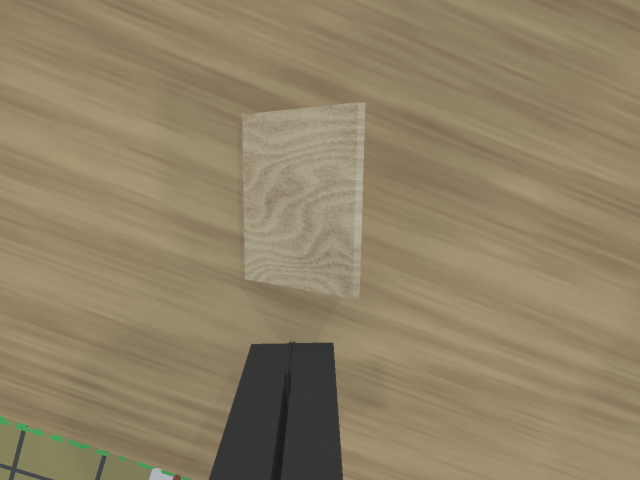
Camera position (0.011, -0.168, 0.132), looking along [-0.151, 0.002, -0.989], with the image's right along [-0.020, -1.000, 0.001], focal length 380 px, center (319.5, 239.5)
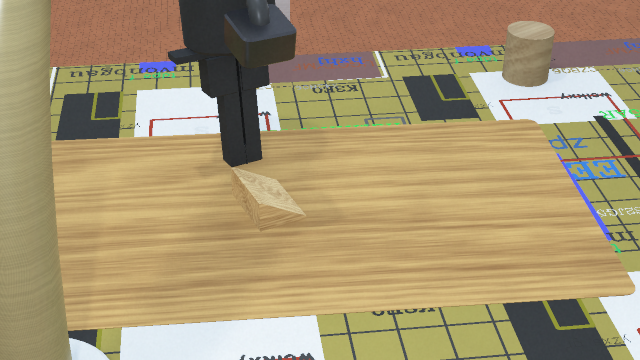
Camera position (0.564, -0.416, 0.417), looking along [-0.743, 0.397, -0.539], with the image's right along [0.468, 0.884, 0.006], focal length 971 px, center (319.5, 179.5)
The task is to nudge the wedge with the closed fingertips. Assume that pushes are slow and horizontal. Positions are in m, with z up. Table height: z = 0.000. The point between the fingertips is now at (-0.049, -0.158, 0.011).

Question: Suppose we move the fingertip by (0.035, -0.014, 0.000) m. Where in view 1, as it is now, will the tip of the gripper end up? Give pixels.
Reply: (333, 261)

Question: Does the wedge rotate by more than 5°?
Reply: Yes.

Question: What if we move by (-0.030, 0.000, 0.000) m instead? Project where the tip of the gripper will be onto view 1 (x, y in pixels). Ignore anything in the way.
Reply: (296, 441)
